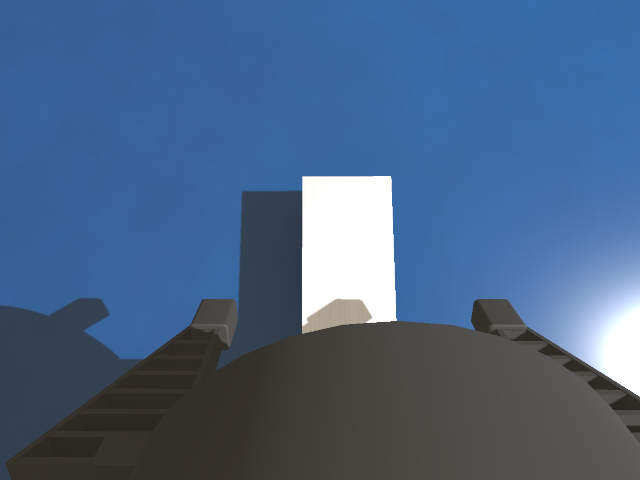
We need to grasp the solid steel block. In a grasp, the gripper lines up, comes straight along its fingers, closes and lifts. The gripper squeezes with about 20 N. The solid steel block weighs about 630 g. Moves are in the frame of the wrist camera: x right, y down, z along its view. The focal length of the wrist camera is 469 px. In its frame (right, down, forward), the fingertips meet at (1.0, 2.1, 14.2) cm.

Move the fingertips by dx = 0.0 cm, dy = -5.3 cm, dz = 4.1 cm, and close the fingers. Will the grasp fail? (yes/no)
yes
